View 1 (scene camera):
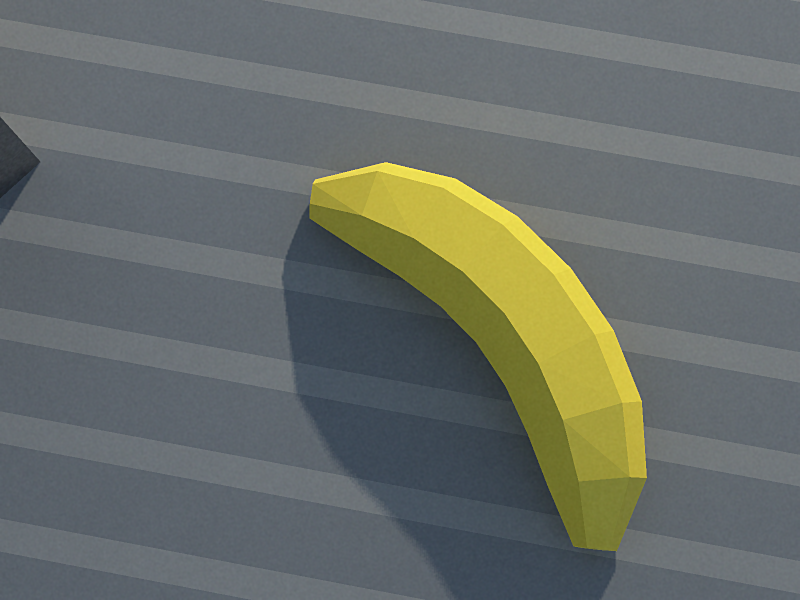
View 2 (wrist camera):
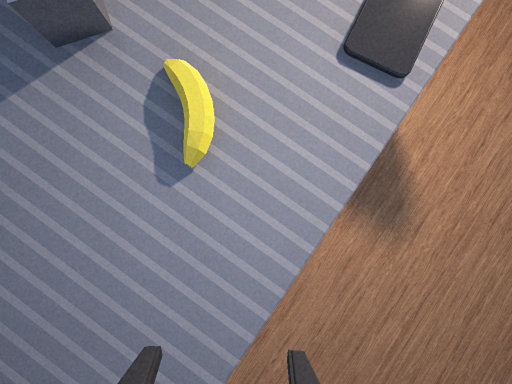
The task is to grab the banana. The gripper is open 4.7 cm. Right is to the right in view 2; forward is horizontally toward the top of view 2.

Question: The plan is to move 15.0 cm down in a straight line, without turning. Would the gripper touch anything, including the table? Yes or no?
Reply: No
